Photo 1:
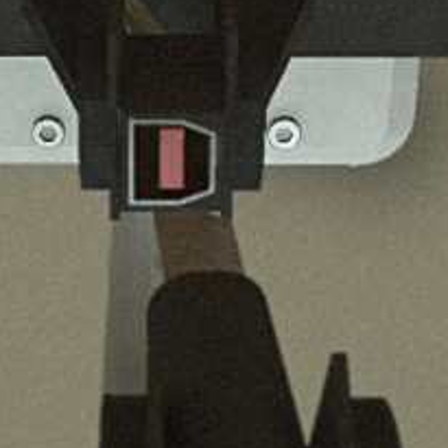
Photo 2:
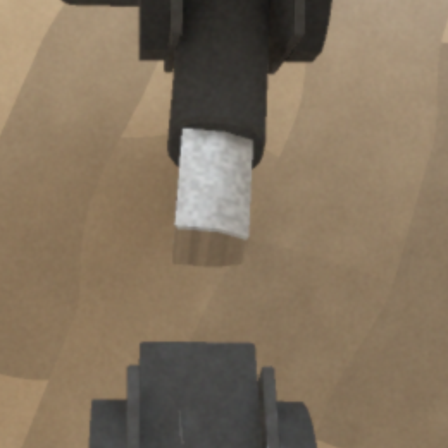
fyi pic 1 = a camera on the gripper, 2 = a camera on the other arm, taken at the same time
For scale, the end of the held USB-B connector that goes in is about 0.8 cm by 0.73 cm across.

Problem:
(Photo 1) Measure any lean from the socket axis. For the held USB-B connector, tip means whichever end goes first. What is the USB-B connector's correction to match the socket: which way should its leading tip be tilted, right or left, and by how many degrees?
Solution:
Right, 4 degrees

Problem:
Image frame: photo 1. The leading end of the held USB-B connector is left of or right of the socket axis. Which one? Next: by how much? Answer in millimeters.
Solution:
Right, 2 mm

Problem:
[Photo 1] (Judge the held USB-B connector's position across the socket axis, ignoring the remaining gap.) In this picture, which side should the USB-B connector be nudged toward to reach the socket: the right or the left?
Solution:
It should be nudged toward the left.

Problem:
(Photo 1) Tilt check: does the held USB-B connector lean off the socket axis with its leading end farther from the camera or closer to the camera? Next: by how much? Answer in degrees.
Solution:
Closer, 5°

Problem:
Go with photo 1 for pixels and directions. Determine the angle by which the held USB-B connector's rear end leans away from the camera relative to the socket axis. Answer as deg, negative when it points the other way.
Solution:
+5

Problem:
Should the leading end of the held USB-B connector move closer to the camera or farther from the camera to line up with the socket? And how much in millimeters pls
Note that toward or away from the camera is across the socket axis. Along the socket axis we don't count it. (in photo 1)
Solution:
Closer, 3 mm
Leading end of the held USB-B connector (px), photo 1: [191, 245]
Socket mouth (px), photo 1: [171, 162]
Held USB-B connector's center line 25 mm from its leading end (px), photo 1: [225, 418]
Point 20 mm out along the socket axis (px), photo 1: [174, 256]
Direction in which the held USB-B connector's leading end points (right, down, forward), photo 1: [-0.06, -0.47, 0.88]
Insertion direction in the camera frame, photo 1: [0.03, -0.40, 0.91]
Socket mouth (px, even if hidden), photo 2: [193, 367]
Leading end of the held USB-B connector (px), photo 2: [209, 249]
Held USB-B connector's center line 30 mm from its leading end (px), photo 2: [223, 20]
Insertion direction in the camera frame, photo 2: [-0.01, 0.83, -0.56]
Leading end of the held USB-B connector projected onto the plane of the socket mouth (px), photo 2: [213, 351]
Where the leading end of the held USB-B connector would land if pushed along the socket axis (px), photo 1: [188, 193]

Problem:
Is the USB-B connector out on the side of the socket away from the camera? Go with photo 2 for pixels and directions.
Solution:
No
